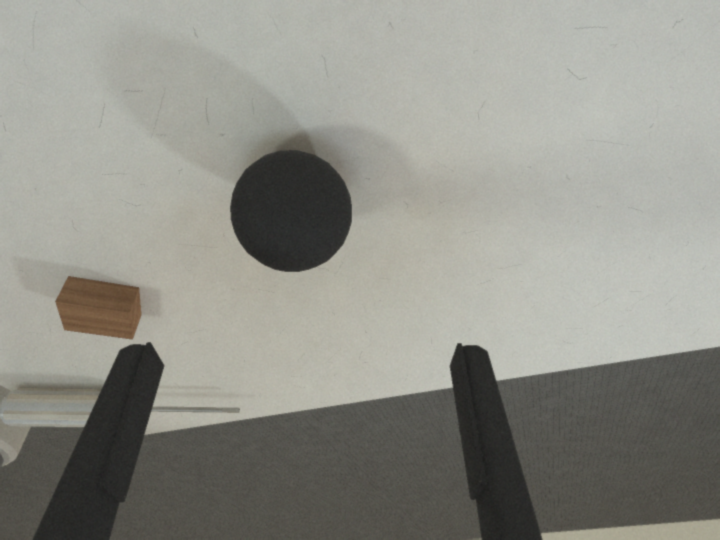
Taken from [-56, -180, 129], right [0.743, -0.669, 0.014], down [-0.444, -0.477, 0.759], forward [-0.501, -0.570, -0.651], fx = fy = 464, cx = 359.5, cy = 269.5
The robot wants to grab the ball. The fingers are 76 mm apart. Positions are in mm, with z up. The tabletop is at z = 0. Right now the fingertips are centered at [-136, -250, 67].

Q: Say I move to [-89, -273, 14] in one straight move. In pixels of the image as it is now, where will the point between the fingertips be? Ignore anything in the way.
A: [473, 180]

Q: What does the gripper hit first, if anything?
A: The ball

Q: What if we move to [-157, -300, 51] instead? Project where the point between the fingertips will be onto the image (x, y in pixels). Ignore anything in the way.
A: [369, 386]

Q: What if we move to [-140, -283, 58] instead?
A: [376, 370]
